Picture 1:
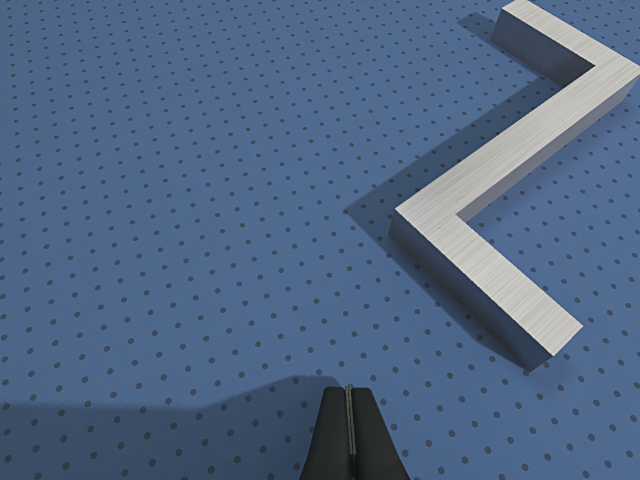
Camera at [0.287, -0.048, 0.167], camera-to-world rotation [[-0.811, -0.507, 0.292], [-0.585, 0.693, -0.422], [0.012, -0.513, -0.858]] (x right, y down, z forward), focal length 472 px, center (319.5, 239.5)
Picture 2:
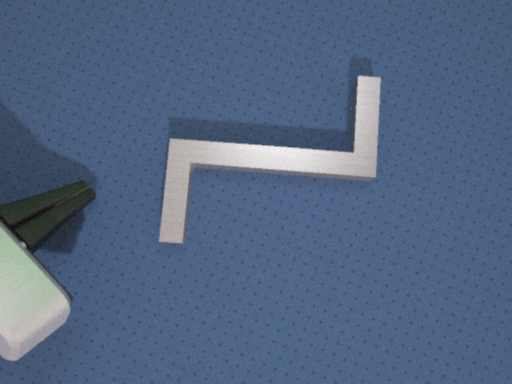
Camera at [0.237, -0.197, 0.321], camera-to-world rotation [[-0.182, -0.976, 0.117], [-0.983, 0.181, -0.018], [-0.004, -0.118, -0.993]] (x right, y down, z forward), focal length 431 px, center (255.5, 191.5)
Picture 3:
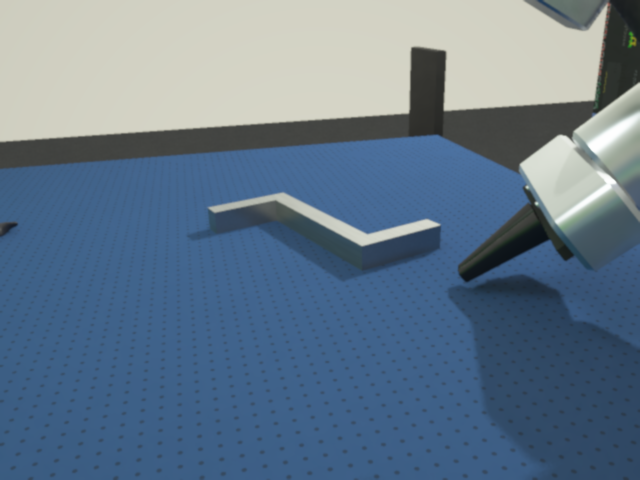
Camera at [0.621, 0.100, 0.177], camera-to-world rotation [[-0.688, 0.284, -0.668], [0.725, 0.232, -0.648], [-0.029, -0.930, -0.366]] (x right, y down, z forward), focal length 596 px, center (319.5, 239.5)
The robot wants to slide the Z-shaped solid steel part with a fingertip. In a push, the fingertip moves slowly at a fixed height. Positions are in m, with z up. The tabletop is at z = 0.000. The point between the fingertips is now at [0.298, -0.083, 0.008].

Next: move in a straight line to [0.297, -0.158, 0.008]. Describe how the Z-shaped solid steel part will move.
It slides along with almost no turn.

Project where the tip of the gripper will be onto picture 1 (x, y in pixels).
[456, 241]

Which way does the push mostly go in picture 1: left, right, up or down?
up
